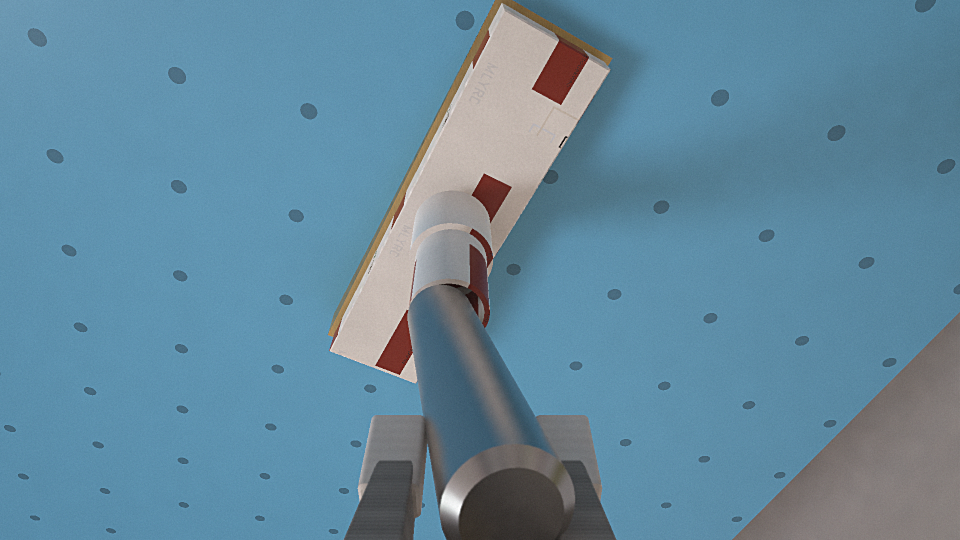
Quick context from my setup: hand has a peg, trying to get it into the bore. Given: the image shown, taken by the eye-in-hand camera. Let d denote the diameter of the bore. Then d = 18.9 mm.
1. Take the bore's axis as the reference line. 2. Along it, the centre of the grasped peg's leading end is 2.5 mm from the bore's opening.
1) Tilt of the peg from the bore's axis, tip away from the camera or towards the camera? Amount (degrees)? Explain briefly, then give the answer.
Tip at (439, 314)
50 mm back along its center line: (465, 387)
If it were straight, that would be at (431, 463)
The difference has a component of 64.3 px towards the camera
At about 3.83 px/mm, that's 64.3 / 3.83 = 16.8 mm
Its rear end leans asin(16.8 / 50) = 20° that way, so its tip points away from the camera
=> Away, 20°
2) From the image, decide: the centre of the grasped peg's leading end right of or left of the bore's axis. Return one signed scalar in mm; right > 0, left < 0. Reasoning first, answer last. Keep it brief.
Tip at (439, 314), bore at (449, 313)
Gap along the axis ≈ 2.5 mm
Pushed straight in, it lands at (439, 309)
Its miss has a component of 9.5 px left
Scale that way ≈ 3.73 px/mm
Offset = 9.5 / 3.73 = 2.5 mm
=> -2.5
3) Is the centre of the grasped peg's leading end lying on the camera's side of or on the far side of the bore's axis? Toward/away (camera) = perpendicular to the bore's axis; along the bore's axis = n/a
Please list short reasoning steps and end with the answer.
Tip at (439, 314), bore at (449, 313)
Gap along the axis ≈ 2.5 mm
Pushed straight in, it lands at (439, 309)
Its miss has a component of 3.6 px towards the camera
Scale that way ≈ 3.07 px/mm
Offset = 3.6 / 3.07 = 1.2 mm
=> Camera's side
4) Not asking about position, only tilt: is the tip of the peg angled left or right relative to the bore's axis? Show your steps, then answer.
Tip at (439, 314)
50 mm back along its center line: (465, 387)
If it were straight, that would be at (431, 463)
The difference has a component of 30.6 px right
At about 5.28 px/mm, that's 30.6 / 5.28 = 5.8 mm
Its rear end leans asin(5.8 / 50) = 7° that way, so its tip points left
=> Left
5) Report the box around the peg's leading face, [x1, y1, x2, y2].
[414, 290, 464, 338]
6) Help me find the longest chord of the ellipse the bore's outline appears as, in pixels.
70 px
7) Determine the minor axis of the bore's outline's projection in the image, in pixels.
57 px
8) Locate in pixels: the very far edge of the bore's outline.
(447, 341)
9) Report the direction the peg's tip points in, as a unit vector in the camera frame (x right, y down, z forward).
[-0.16, -0.20, 0.97]
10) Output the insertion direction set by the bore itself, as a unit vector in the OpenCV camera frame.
[-0.02, -0.51, 0.86]
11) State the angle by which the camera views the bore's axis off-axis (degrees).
35°
